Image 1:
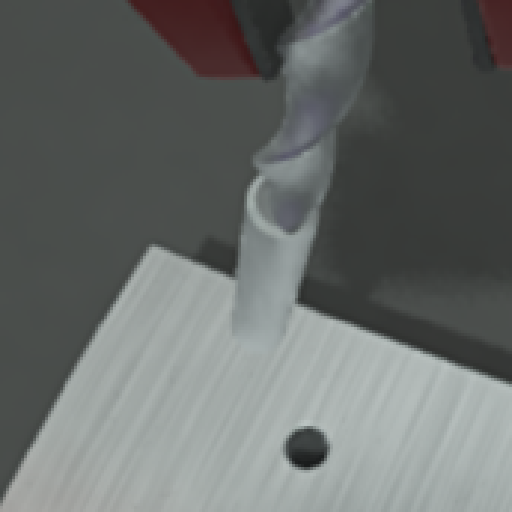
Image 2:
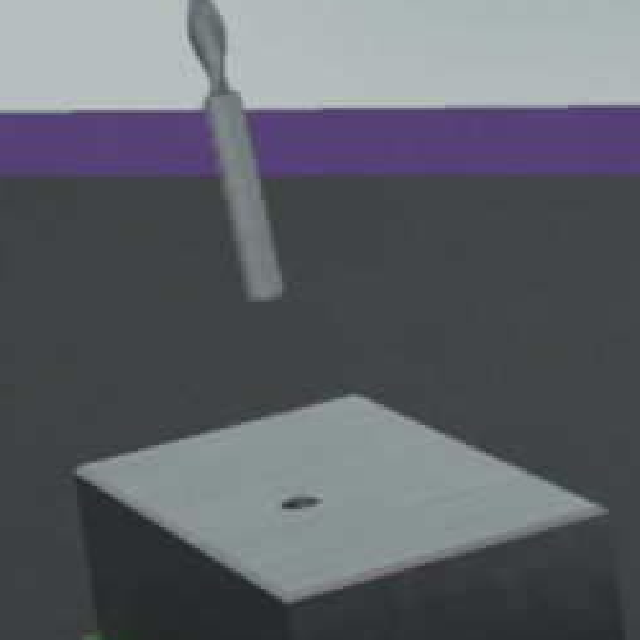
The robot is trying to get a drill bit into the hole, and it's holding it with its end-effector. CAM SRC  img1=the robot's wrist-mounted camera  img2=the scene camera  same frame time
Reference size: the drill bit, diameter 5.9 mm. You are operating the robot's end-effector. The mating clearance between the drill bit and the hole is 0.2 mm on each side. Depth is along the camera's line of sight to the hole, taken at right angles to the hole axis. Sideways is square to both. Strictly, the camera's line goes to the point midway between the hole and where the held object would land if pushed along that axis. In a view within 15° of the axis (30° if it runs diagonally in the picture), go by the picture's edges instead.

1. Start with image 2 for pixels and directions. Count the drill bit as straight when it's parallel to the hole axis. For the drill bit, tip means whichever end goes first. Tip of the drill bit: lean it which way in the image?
Left
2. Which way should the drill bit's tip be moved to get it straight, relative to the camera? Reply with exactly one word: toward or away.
away
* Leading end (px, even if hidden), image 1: (258, 327)
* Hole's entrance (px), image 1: (306, 446)
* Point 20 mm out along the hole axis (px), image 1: (276, 383)
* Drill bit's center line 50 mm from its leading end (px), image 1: (312, 87)
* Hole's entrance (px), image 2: (299, 502)
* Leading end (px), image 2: (266, 299)
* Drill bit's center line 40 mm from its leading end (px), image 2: (211, 49)
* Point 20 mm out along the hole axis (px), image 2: (281, 379)
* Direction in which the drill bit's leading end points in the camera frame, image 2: [0.21, 0.97, -0.13]
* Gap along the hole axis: 33.0 mm
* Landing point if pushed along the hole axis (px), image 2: (295, 502)
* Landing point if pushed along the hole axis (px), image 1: (310, 445)
